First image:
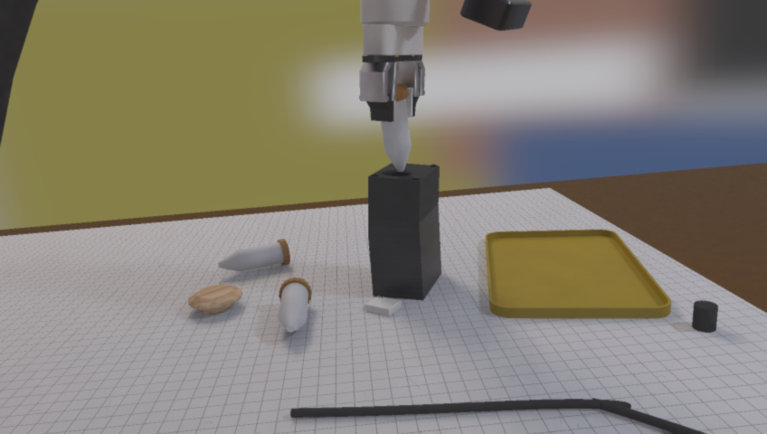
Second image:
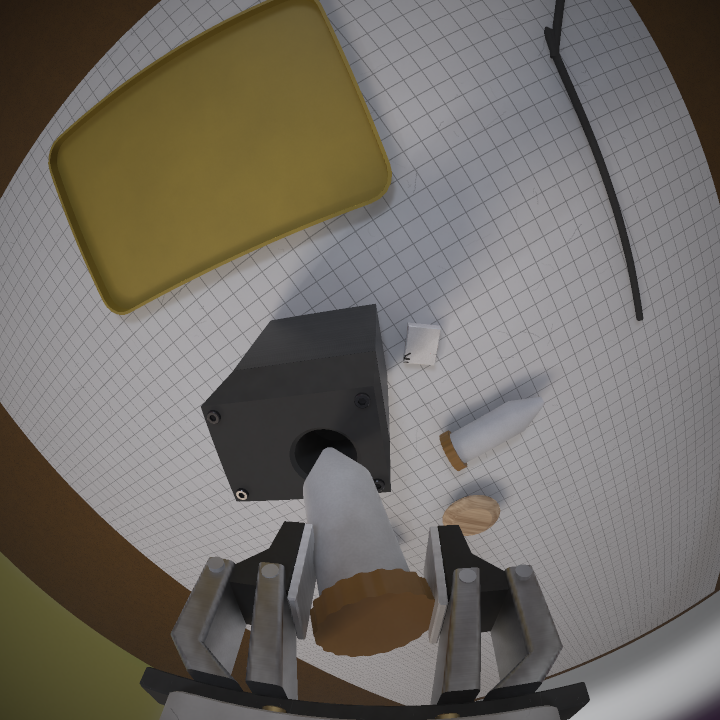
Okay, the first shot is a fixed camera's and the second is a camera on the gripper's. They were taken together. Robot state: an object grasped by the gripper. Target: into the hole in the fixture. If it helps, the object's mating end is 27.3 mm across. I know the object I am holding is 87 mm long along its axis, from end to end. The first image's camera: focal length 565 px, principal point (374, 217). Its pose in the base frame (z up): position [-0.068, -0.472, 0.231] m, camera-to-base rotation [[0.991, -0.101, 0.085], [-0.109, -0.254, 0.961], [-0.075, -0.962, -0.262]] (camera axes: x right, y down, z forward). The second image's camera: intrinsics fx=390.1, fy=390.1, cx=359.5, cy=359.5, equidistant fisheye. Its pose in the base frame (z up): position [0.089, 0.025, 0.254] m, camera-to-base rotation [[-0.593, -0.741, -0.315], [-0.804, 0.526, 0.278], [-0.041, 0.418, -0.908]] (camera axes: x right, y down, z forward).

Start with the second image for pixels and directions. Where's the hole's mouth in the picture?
(325, 458)

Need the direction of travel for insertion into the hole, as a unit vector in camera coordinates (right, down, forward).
[0.05, -0.34, 0.94]

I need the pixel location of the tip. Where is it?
(329, 453)

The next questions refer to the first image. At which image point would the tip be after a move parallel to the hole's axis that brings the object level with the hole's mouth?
(400, 173)

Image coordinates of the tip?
(400, 170)

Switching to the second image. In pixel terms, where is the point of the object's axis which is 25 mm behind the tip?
(338, 489)

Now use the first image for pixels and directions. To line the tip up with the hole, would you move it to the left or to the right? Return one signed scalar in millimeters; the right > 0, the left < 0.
-4

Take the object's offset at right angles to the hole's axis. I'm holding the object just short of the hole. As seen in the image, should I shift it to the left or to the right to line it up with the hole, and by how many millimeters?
To the left, 4 mm

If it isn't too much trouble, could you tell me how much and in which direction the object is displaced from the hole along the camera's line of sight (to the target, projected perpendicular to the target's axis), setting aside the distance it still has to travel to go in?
5 mm toward the camera

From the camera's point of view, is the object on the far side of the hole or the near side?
The near side

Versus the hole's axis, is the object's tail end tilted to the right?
no

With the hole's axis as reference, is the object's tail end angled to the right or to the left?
left

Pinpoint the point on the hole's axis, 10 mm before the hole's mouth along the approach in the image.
(397, 163)

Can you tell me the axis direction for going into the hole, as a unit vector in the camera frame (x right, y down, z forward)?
[0.00, 0.96, 0.29]

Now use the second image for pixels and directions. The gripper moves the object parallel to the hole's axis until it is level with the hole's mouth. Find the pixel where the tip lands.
(330, 449)

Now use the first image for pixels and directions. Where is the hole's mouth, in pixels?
(397, 172)

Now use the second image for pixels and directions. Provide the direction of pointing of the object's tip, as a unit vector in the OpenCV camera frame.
[-0.21, -0.35, 0.92]

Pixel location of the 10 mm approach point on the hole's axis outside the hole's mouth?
(322, 471)

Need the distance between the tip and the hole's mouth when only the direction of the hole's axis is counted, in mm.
4

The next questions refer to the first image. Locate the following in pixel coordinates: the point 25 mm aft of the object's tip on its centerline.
(397, 148)

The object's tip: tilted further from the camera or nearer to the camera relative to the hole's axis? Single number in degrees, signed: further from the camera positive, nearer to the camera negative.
13

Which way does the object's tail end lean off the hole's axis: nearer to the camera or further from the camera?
nearer
